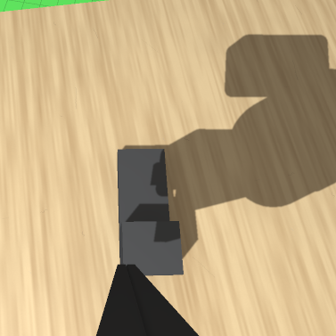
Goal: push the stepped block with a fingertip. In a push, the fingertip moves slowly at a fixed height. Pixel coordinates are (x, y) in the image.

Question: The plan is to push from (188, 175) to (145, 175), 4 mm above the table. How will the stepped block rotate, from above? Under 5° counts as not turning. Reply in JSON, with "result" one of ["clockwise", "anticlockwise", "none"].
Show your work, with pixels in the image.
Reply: In the image, it goes mostly left.
The center of mass is at (145, 225).
The push's line passes above the center of mass.
Pushing left, above the center of mass, turns it counterclockwise.
Answer: {"result": "anticlockwise"}
